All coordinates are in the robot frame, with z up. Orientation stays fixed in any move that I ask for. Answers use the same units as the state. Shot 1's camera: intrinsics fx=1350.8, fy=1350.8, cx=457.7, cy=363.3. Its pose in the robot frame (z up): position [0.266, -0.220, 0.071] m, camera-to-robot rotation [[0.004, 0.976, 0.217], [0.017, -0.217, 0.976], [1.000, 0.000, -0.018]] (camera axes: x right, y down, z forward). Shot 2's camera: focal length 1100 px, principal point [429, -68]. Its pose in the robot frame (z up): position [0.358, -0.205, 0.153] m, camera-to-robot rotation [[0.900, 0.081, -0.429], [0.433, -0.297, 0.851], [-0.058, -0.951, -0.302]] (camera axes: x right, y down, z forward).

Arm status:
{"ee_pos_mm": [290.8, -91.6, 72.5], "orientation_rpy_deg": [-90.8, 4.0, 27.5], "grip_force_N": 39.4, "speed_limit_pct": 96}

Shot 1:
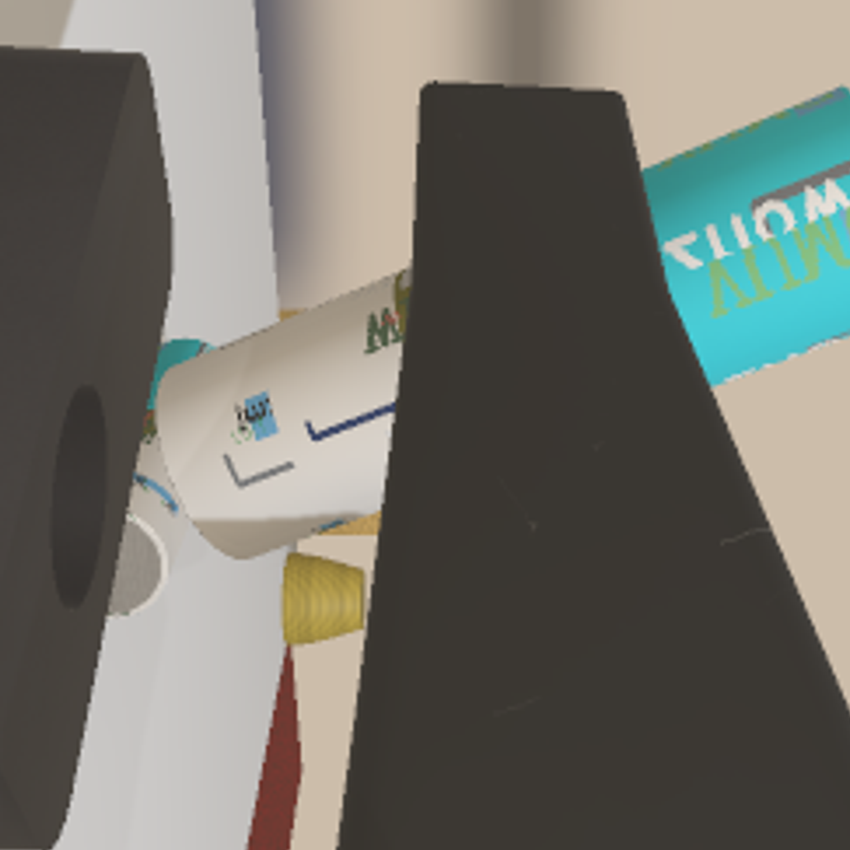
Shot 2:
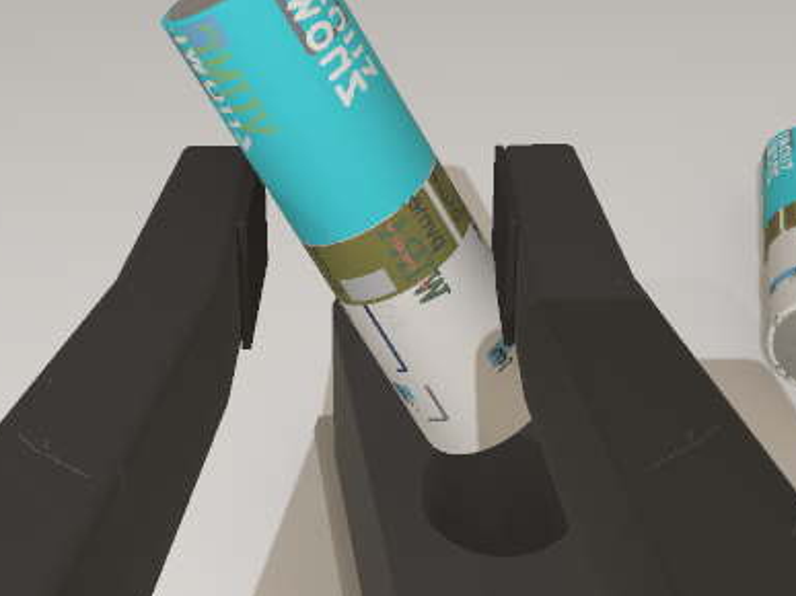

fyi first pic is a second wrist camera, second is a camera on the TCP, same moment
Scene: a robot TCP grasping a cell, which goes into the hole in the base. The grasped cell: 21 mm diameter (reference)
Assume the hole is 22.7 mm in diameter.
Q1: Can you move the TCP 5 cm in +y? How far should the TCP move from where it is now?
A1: [0.0, 50.0, 0.0]
